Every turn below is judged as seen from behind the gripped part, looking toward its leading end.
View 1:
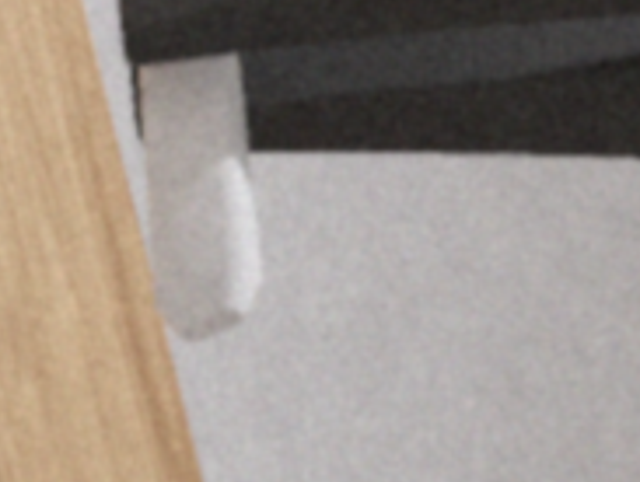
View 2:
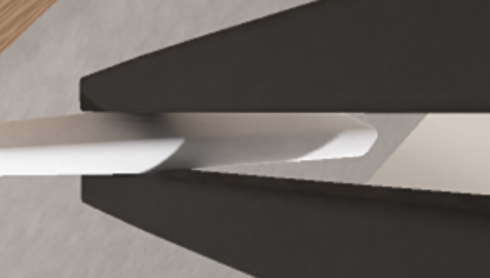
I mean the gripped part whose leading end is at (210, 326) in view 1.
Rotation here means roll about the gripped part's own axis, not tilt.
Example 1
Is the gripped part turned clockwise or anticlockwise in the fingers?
Clockwise

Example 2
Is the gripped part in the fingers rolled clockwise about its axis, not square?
Yes
